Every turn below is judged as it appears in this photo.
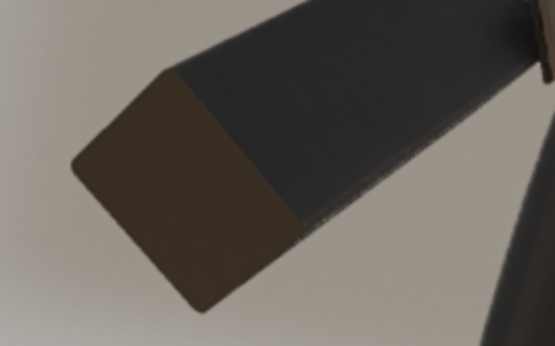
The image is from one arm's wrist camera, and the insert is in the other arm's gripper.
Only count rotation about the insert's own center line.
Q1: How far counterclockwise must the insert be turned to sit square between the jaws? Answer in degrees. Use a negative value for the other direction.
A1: -30.9

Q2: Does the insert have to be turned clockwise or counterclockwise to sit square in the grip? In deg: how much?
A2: 30.9° clockwise
